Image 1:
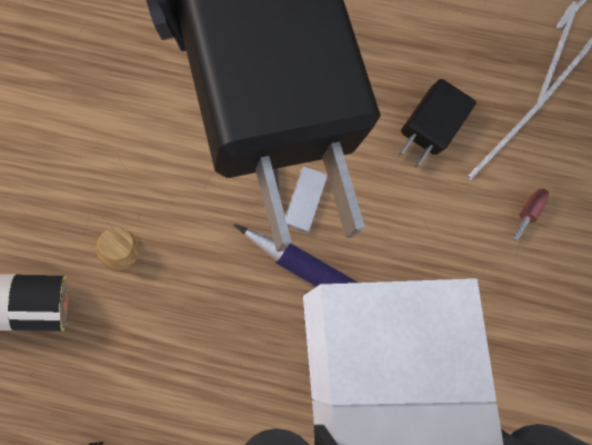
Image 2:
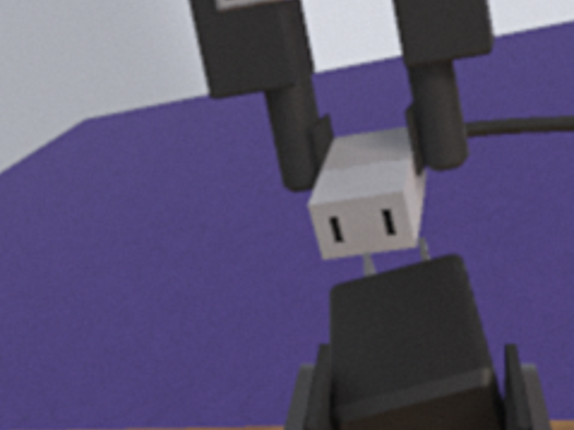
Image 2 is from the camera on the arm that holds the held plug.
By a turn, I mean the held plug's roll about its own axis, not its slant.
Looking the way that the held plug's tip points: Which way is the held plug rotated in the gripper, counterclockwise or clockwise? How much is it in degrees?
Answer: Counterclockwise, 14°
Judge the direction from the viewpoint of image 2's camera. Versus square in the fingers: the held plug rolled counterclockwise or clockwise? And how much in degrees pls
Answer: Counterclockwise, 14°
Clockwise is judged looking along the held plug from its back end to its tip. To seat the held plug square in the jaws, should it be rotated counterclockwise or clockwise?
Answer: Clockwise
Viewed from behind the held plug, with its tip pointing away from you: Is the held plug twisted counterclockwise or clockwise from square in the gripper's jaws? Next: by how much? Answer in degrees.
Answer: Counterclockwise, 14°
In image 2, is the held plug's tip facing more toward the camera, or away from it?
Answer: Away
